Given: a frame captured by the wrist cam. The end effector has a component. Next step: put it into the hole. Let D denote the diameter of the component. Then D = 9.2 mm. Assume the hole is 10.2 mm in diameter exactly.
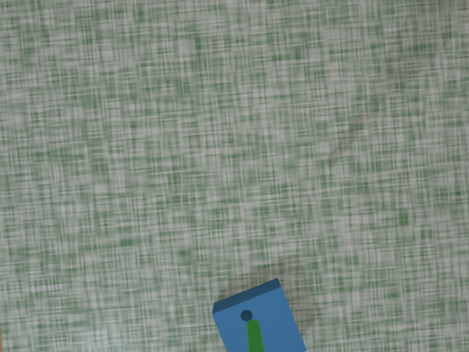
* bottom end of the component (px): (253, 326)
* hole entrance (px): (246, 315)
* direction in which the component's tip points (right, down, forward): [-0.01, -0.02, 1.00]
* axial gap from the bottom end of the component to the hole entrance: 63 mm
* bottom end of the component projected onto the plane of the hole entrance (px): (248, 285)

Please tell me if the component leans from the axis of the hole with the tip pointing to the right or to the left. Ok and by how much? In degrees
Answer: 0 degrees

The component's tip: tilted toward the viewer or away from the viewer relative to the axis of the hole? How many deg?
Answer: 0 degrees

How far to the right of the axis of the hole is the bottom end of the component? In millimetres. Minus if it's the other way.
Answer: 4

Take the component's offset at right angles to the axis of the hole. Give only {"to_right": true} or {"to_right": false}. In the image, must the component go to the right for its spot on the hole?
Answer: {"to_right": false}

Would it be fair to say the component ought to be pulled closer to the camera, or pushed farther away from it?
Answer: pushed
